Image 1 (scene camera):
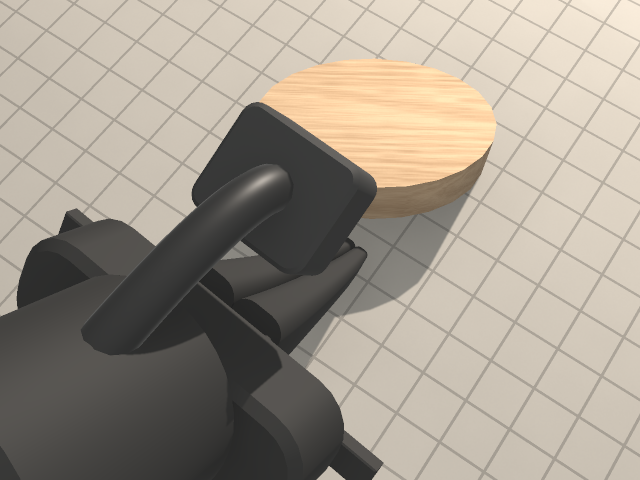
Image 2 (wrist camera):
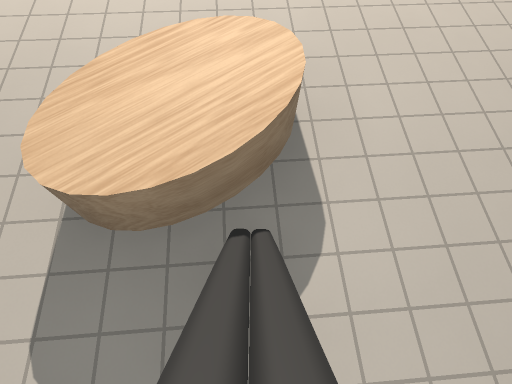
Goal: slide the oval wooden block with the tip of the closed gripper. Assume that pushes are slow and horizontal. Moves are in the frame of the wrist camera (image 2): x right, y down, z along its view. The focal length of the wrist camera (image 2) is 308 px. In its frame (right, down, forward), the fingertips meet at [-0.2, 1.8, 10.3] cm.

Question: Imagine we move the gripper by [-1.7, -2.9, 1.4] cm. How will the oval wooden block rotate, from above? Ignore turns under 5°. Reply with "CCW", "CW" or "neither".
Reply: neither

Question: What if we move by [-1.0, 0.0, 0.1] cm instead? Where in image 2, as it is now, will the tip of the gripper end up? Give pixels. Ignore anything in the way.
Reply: [221, 243]
